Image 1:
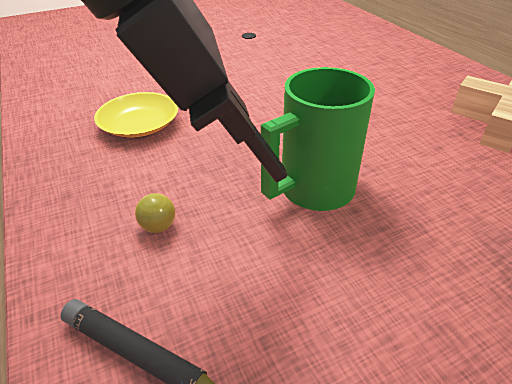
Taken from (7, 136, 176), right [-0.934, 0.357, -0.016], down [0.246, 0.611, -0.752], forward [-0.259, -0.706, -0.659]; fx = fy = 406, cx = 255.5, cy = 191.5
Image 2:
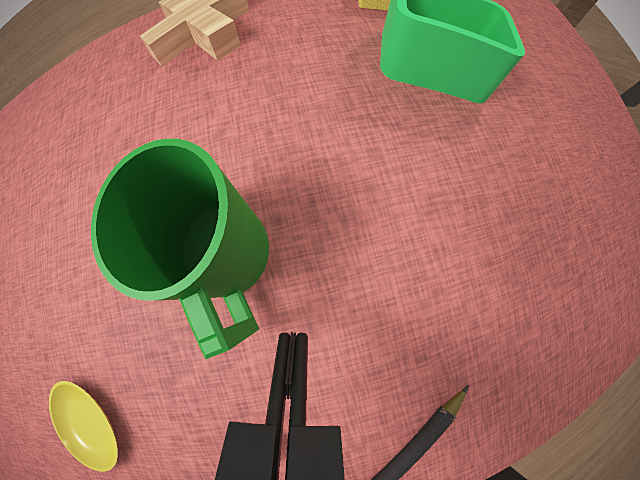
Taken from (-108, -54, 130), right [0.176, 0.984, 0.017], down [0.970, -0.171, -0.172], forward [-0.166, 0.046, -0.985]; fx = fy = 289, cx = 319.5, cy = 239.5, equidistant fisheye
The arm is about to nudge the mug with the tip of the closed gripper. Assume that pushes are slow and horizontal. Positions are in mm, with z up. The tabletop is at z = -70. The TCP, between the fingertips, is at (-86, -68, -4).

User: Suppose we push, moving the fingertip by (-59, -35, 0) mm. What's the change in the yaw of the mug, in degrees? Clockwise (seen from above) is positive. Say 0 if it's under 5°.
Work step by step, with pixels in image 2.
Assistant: The push goes from (293, 340) to (205, 230).
In image 2, it goes mostly up.
The center of mass is at (203, 248). Projected to the push's height, it's at (187, 242).
The push's line passes right of the center of mass.
Pushing up, right of the center of mass, turns it counterclockwise.
Answer: -16

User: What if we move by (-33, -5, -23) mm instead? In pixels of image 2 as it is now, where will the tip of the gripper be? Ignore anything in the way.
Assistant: (278, 275)

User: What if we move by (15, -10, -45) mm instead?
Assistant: (287, 353)

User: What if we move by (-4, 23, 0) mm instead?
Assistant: (341, 323)

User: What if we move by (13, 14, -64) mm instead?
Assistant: (324, 338)
